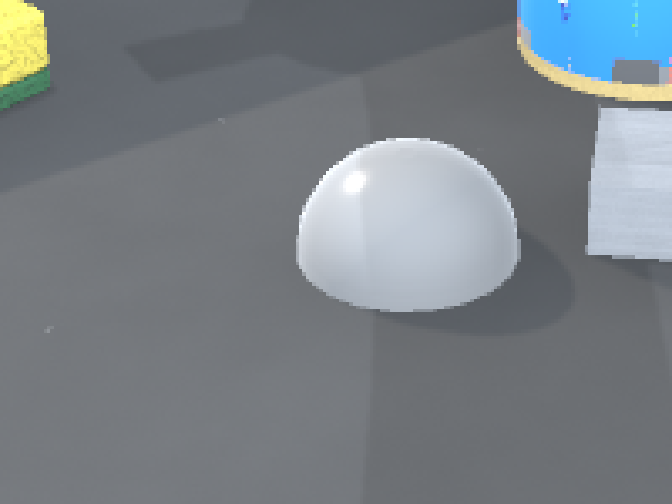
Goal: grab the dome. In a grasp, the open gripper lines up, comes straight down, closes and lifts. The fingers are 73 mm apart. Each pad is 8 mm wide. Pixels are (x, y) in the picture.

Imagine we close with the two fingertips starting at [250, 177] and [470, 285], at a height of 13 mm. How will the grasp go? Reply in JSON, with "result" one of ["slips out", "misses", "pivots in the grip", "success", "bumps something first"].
{"result": "slips out"}
